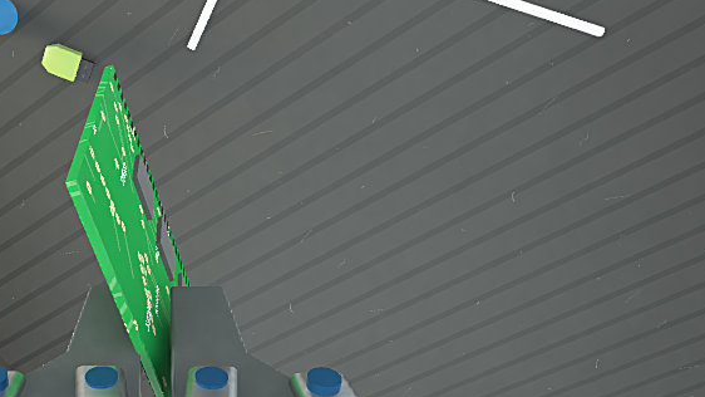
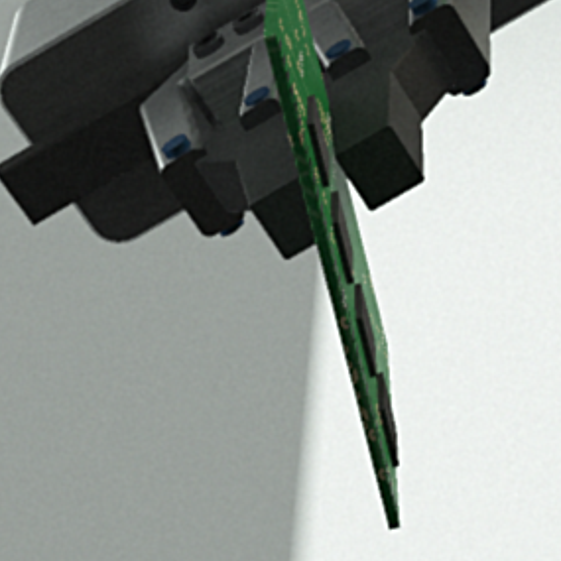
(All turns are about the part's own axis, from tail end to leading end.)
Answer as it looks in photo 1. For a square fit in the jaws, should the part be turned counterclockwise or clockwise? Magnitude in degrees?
clockwise, 18°
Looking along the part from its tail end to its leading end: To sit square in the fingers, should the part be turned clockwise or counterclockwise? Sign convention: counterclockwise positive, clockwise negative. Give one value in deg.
-18
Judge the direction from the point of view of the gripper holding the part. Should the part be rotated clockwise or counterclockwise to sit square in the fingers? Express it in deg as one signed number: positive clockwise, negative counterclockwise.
+18
